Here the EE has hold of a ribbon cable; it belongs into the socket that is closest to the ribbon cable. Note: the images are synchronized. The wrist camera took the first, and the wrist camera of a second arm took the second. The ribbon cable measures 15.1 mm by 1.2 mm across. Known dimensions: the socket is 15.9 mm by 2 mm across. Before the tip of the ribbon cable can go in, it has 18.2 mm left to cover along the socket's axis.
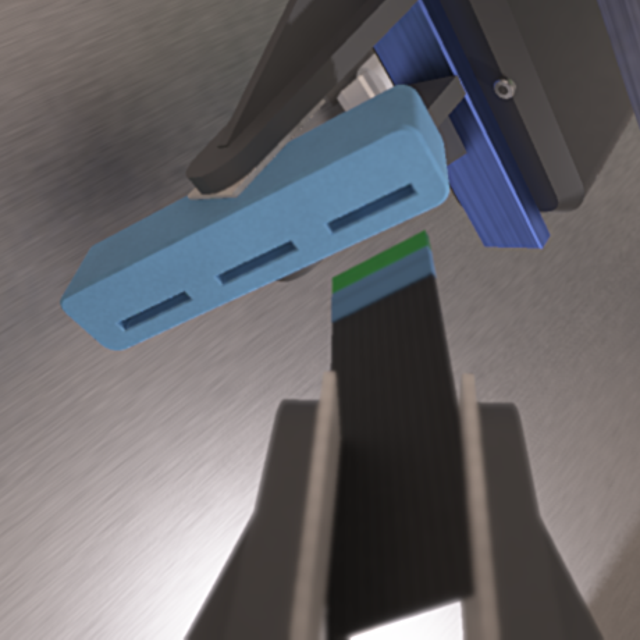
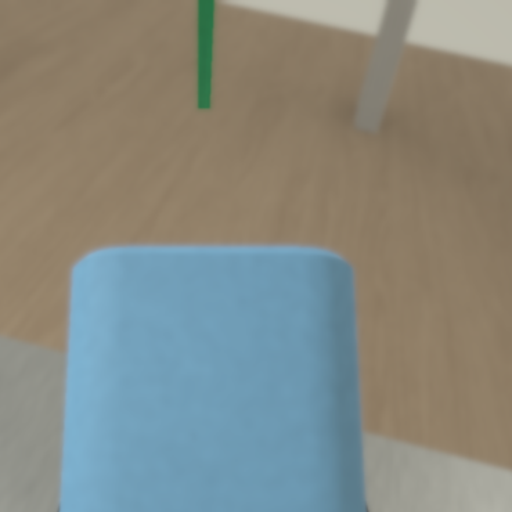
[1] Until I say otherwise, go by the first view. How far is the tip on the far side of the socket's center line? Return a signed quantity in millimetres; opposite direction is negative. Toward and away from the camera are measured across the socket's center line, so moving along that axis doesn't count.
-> -3.6
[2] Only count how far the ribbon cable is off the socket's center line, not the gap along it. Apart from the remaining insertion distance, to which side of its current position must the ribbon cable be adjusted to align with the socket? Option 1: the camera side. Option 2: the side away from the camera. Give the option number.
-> 2
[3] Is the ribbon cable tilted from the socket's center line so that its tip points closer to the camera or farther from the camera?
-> farther
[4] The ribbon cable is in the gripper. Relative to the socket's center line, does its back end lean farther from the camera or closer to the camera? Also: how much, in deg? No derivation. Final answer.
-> 1.9° closer
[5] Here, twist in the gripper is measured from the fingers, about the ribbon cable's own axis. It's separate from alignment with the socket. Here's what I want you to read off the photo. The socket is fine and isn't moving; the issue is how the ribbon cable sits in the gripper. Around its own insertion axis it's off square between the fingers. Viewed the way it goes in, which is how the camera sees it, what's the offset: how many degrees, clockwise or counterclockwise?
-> 30.3 degrees counterclockwise
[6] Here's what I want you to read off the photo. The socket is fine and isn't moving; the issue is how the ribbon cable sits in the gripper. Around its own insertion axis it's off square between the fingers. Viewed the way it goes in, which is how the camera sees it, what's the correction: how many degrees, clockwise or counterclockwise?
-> 30.3 degrees clockwise
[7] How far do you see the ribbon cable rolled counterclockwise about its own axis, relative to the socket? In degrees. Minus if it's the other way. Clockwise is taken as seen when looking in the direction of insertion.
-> +1.4
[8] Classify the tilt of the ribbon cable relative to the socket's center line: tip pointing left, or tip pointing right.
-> left
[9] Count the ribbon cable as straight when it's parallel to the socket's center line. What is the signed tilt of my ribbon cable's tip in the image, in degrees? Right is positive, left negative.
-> -2.8°
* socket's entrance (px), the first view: [369, 209]
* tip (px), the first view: [379, 257]
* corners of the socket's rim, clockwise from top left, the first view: [325, 224], [410, 184], [416, 193], [331, 233]
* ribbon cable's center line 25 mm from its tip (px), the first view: [388, 382]
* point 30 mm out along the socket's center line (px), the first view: [364, 332]
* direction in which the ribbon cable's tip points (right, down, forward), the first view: [-0.06, -0.62, 0.79]
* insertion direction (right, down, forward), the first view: [-0.01, -0.64, 0.77]
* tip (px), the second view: [204, 56]
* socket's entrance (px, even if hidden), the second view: [173, 311]
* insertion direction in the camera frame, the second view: [0.00, 0.97, -0.24]
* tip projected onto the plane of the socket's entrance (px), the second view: [204, 298]
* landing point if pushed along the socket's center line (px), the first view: [380, 190]
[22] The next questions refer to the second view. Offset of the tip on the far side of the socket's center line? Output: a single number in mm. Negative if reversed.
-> -3.4
